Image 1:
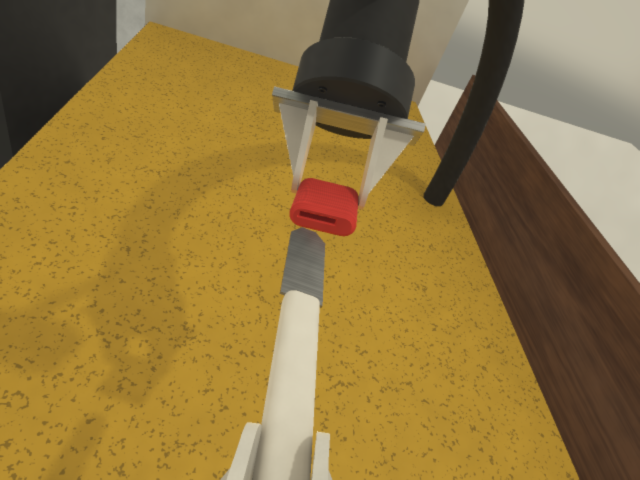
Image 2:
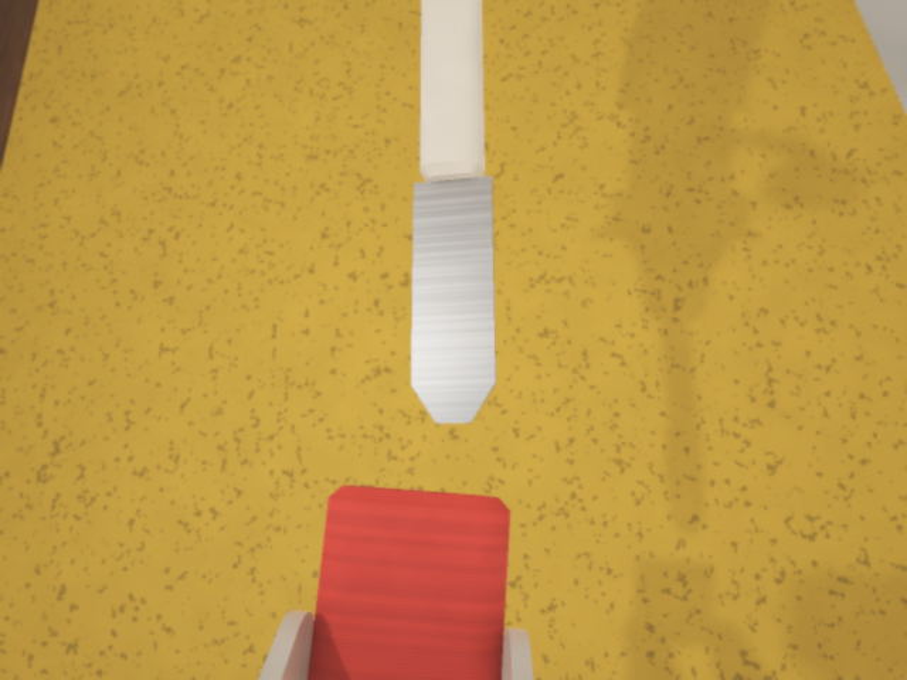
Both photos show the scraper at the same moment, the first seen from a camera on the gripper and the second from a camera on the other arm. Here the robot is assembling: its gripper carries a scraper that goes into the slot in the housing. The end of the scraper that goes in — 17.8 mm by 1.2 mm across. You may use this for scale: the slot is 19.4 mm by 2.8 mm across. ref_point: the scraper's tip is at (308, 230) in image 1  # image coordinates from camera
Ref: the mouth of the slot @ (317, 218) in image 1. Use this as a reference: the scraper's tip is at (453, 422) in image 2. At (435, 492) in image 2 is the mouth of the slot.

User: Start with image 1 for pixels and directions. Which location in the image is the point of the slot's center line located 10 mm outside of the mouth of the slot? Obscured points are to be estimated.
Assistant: (315, 227)
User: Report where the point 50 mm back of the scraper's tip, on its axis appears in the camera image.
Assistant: (301, 293)
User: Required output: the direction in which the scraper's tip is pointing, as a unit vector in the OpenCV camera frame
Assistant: [0.03, -0.53, 0.85]
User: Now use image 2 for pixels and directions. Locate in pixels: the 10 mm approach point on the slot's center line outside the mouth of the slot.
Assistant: (439, 442)
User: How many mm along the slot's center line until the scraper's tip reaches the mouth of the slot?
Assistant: 14 mm
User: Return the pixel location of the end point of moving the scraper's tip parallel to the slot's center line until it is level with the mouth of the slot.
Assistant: (448, 493)
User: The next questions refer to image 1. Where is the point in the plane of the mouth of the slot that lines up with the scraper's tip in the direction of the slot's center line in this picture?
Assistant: (312, 217)
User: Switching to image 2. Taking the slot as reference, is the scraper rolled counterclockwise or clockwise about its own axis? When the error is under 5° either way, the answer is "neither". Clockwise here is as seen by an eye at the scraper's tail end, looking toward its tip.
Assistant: Clockwise
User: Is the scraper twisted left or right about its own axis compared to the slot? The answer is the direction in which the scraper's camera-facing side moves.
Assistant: Left
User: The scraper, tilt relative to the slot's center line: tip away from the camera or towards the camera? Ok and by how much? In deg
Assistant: 0°
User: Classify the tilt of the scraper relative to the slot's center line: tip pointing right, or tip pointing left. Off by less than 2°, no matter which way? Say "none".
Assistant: Right
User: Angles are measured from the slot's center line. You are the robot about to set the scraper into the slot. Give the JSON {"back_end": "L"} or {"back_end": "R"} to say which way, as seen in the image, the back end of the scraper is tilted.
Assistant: {"back_end": "L"}
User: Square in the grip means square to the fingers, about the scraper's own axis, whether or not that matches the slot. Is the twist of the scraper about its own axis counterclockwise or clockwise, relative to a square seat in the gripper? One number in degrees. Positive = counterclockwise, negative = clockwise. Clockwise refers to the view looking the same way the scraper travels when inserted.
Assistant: -18
